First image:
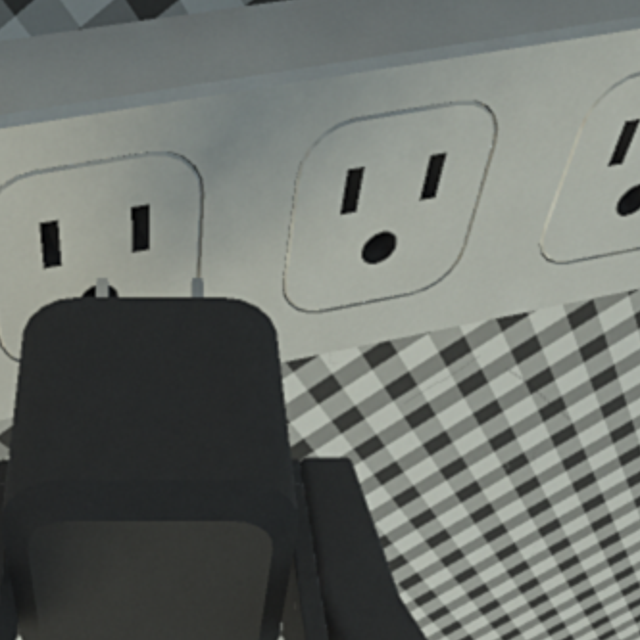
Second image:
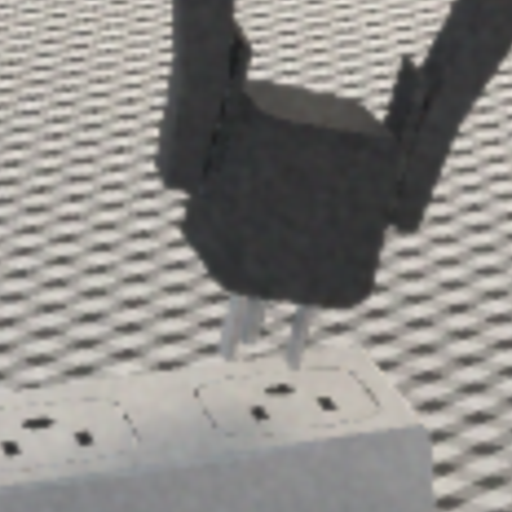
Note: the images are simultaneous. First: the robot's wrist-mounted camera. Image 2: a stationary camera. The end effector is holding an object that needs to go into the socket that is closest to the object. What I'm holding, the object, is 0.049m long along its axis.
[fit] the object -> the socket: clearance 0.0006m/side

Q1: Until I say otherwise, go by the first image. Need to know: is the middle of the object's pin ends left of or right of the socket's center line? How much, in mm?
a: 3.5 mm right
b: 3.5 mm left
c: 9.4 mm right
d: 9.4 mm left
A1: a

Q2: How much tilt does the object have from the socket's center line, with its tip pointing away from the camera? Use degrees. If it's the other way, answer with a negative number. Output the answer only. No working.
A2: +6

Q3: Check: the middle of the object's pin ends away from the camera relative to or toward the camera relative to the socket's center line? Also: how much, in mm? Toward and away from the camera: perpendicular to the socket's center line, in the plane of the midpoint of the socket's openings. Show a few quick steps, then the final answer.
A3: The first image: tip at (149, 325), socket at (97, 267)
The second image: tip at (251, 352), socket at (286, 399)
Let g be the gap along the axis, d the offset away from the first image's camera, and s the offset to the right in the first image
s ≈ 3.5 mm
In the first image it looks 10.0 mm out along the axis: 0.63 g + 0.78 d - 0.01 s = 10.0
In the second image it looks 9.4 mm out along the axis: 0.94 g + 0.3 d - 0.17 s = 9.4
Solving: g = 8.8 mm, d = 5.8 mm
Answer: away, 5.8 mm

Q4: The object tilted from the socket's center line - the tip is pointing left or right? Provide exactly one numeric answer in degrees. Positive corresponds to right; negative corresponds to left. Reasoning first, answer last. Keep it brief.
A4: Tip at (149, 325)
30 mm back along its center line: (149, 485)
If it were straight, that would be at (218, 479)
The difference has a component of 65.4 px left
At about 8.15 px/mm, that's 65.4 / 8.15 = 8.0 mm
Its rear end leans asin(8.0 / 30) = 15° that way, so its tip points right
Answer: +15

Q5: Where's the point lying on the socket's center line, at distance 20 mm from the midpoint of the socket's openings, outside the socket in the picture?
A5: (136, 360)

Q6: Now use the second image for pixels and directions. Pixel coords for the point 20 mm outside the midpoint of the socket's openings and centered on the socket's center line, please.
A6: (281, 300)

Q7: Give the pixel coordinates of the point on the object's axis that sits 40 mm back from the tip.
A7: (301, 152)

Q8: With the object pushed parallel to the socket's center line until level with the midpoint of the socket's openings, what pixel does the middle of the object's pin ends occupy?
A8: (254, 396)

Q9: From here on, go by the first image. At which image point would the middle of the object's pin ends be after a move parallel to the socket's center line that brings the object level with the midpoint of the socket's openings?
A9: (132, 286)

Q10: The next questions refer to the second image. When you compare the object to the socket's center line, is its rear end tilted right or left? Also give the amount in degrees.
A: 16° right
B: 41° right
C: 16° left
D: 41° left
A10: A

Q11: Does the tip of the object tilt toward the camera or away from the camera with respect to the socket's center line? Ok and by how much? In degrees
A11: toward, 3°

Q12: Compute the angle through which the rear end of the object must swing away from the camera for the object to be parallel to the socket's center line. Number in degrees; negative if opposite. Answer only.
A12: -3
